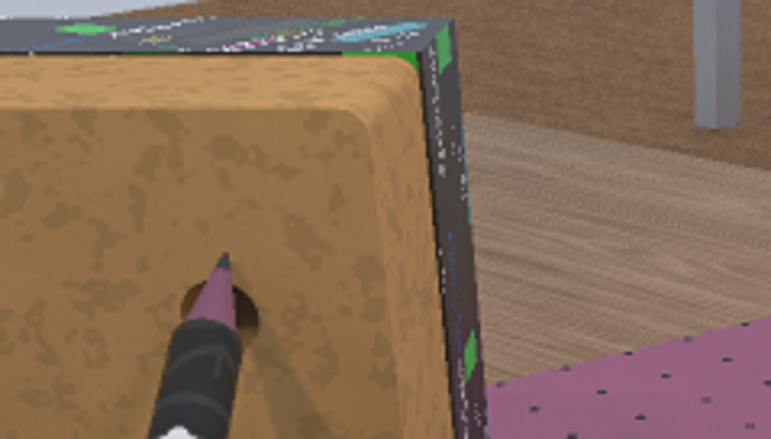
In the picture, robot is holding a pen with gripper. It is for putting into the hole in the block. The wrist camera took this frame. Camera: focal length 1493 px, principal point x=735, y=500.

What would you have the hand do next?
Tilt the pen's back end 7 deg left and 17 deg up in the image, pivoting on its leading end. Shift the pen 2.7 mm left and 9.5 mm down in the image. Then slide it straight in.
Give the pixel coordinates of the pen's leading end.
x=225, y=254
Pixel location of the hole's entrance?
x=220, y=317
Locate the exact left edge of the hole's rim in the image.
x=180, y=317
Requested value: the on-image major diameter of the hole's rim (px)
83 px
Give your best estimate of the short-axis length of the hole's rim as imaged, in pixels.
70 px
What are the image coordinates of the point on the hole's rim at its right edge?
x=259, y=317
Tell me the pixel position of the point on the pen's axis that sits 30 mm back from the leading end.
x=196, y=398
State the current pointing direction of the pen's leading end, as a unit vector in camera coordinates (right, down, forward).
[-0.12, -0.69, 0.71]
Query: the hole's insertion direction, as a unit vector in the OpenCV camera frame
[0.00, -0.46, 0.89]
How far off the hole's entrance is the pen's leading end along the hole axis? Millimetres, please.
1.5 mm
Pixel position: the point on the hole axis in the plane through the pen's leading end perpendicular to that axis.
x=216, y=321
